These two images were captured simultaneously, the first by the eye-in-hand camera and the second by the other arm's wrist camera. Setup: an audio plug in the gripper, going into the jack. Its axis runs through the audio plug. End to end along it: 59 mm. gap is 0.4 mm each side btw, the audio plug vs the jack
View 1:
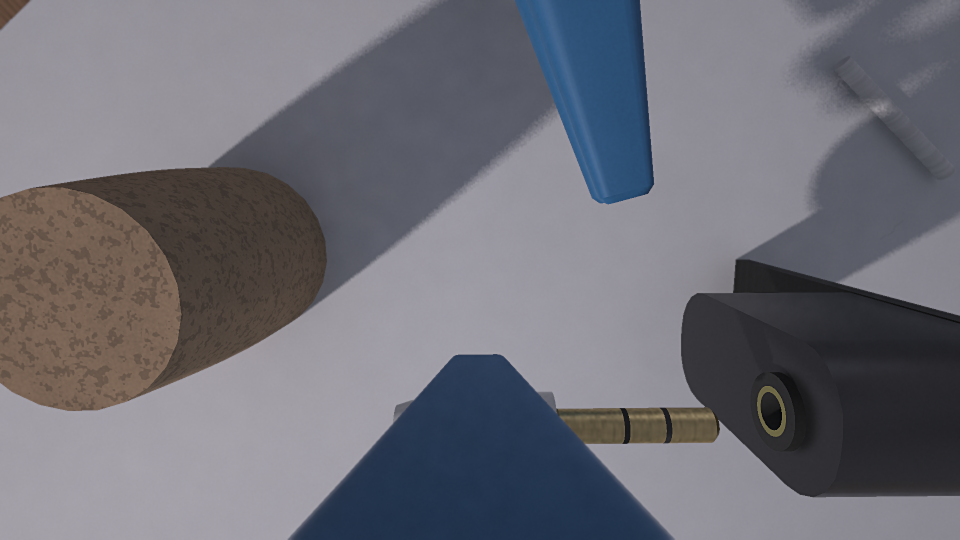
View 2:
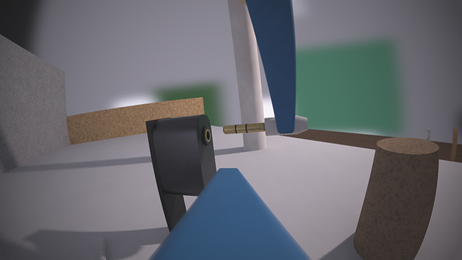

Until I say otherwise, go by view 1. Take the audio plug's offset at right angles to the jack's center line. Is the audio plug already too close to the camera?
Yes

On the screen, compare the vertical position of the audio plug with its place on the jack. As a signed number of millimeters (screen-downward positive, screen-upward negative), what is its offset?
+2.4 mm

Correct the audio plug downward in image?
No

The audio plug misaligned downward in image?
Yes
